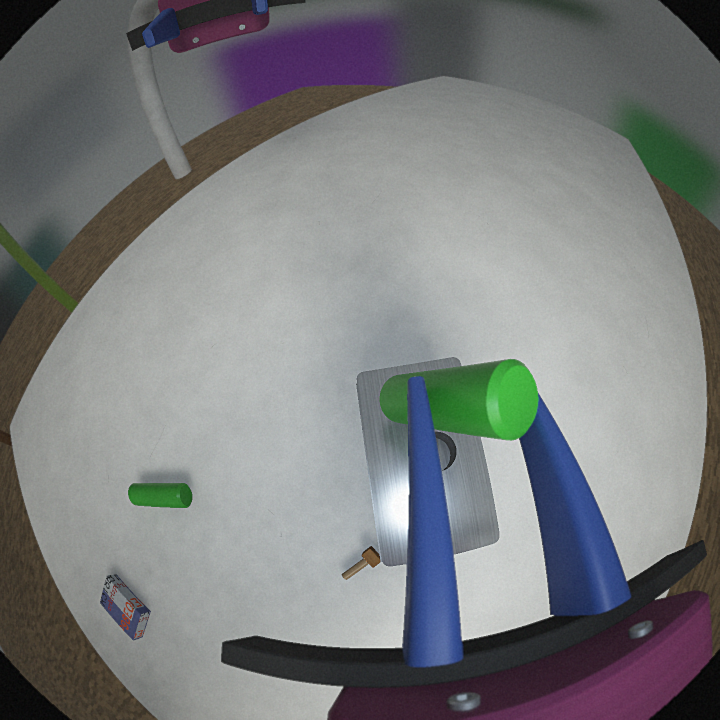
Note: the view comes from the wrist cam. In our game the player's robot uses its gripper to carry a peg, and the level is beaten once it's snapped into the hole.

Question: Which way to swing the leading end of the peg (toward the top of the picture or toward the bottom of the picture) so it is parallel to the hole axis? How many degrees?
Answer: Down, 18°
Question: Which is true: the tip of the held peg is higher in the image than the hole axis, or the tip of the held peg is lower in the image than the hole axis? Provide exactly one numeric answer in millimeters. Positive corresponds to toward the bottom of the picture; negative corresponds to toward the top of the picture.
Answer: -20.7
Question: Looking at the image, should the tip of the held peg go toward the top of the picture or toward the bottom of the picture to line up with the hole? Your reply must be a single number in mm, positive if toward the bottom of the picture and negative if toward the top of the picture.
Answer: 20.7
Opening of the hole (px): [436, 451]
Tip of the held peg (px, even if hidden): [399, 398]
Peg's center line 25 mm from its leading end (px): [430, 399]
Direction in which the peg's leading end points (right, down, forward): [-0.35, 0.12, 0.93]
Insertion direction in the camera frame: [0.10, 0.45, 0.89]
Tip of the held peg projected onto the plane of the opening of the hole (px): [397, 416]
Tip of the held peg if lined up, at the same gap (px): [448, 441]
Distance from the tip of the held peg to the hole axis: 29.0 mm
